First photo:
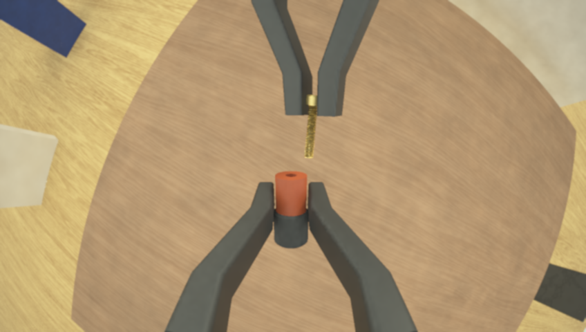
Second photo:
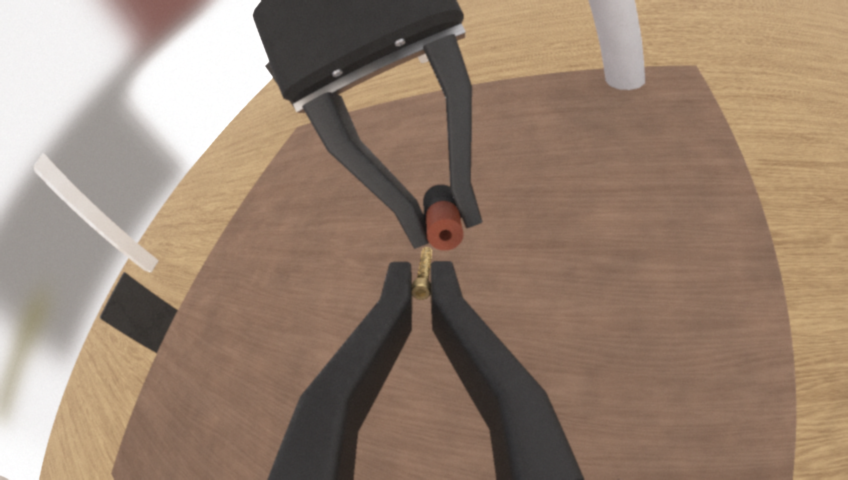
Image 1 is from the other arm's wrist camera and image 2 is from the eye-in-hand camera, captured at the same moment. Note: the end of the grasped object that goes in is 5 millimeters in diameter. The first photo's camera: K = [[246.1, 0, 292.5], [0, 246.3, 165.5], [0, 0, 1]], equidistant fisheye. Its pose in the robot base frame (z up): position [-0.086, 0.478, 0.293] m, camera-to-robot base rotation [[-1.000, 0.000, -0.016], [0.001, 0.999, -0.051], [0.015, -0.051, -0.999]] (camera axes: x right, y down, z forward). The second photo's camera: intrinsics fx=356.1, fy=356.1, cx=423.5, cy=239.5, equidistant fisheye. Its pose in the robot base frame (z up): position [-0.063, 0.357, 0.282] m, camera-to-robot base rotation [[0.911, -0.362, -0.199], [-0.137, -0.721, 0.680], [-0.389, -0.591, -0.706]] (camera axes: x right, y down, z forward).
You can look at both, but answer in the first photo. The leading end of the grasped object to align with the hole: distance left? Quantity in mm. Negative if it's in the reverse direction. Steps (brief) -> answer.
Tip at (308, 157), hole at (291, 175)
Gap along the axis ≈ 10.8 mm
Pushed straight in, it lands at (308, 176)
Its miss has a component of 17.2 px right
Scale that way ≈ 1.81 px/mm
Offset = 17.2 / 1.81 = 9.5 mm
=> 9.5
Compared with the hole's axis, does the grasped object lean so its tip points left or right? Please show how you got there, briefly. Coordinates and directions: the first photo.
Tip at (308, 157)
30 mm back along its center line: (313, 101)
If it were straight, that would be at (309, 100)
The difference has a component of 4.0 px right
At about 1.93 px/mm, that's 4.0 / 1.93 = 2.1 mm
Its rear end leans asin(2.1 / 30) = 4° that way, so its tip points left
=> left
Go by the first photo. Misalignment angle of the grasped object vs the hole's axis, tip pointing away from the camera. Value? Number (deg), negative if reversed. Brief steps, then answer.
If it were straight, the grasped object would be seen about 78° from end-on
It's seen about 73° from end-on
Its rear end leans 78 - 73 = 5° towards the camera, so its tip points away from the camera
=> 5
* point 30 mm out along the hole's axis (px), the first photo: (291, 120)
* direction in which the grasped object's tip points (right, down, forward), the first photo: [-0.07, 0.94, 0.34]
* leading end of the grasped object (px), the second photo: (427, 251)
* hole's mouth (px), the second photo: (445, 235)
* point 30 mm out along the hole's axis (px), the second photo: (450, 271)
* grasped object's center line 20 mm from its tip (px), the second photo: (423, 274)
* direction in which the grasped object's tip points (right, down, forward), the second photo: [0.08, -0.46, 0.88]
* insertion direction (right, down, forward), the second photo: [-0.02, -0.51, 0.86]
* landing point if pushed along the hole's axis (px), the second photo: (426, 239)
